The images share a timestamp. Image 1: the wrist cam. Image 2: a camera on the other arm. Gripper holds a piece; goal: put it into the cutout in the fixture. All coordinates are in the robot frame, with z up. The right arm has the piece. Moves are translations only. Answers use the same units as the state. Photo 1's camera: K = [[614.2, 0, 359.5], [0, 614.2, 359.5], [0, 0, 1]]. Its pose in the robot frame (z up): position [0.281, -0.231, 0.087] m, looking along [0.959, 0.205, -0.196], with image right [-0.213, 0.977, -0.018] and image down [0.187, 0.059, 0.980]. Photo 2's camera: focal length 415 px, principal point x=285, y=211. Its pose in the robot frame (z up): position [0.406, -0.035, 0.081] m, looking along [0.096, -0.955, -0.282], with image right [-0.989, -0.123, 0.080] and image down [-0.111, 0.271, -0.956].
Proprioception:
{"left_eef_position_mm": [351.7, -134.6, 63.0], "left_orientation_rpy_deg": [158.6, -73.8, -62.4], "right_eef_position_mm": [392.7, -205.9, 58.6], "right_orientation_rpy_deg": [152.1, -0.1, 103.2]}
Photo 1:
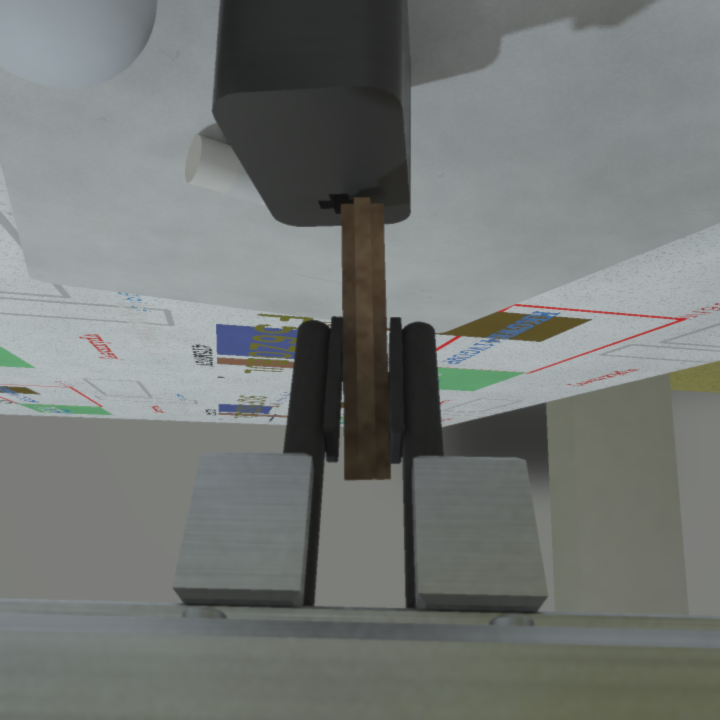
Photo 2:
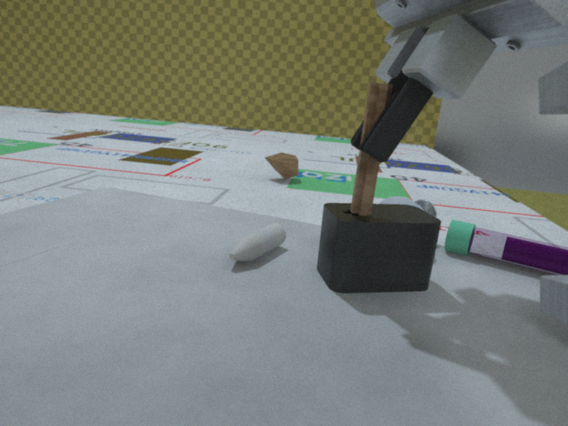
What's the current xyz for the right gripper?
[392.7, -205.9, 58.6]
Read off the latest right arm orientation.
[152.1, -0.1, 103.2]
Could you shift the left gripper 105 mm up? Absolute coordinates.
[351.7, -134.6, 168.0]
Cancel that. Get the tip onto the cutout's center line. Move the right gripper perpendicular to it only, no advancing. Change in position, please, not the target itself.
[2.6, -3.7, 0.0]
